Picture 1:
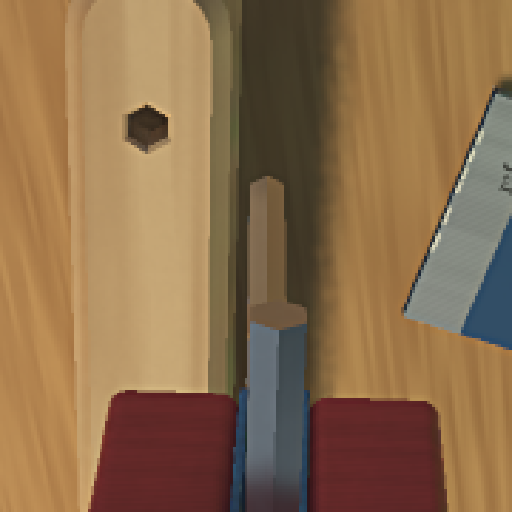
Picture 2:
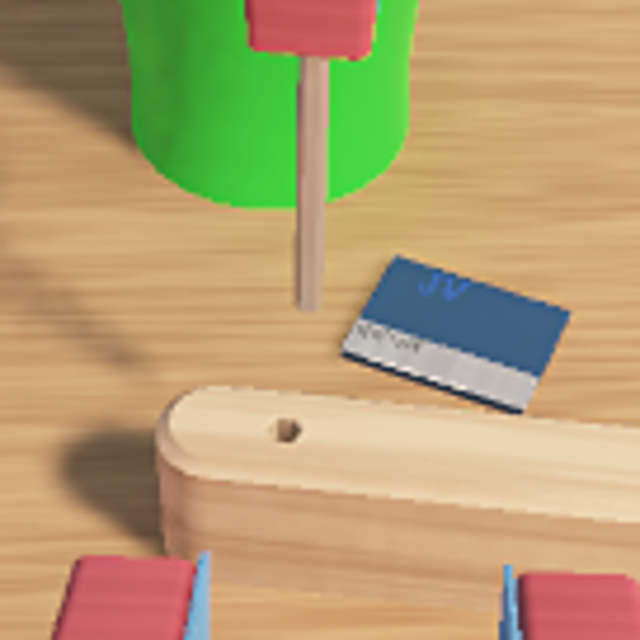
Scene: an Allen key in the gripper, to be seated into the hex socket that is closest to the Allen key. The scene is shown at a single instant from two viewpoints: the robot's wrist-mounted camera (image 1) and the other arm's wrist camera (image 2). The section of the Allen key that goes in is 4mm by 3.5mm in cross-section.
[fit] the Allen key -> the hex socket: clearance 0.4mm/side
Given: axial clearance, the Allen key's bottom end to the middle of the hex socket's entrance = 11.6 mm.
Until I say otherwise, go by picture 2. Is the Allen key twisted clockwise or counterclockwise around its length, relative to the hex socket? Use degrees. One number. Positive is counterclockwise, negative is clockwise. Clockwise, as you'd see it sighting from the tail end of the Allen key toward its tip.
0
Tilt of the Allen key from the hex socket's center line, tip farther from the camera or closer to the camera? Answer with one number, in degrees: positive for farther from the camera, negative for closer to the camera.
-2
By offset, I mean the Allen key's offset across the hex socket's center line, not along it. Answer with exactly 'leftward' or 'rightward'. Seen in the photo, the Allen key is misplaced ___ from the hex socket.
rightward
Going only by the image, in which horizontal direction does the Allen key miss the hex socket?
Rightward
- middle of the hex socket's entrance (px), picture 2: (284,428)
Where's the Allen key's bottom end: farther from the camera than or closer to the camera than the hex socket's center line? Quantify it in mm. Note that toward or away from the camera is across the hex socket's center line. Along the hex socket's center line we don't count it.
farther, 12.9 mm
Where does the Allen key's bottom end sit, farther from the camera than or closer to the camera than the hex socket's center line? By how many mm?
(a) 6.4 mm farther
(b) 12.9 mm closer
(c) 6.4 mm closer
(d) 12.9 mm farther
d
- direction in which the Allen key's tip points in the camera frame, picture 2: [-0.03, 0.61, 0.79]
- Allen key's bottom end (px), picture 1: (267,192)
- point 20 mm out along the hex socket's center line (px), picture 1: (129,208)
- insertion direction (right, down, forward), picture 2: [-0.03, 0.59, 0.81]
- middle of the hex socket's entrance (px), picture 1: (147,127)
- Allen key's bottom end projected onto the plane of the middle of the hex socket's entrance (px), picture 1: (270,147)
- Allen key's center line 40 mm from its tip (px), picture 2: (313,71)
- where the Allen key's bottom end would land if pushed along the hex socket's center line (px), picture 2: (307,361)
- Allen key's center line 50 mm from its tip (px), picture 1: (267,455)
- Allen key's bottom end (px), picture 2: (308,305)
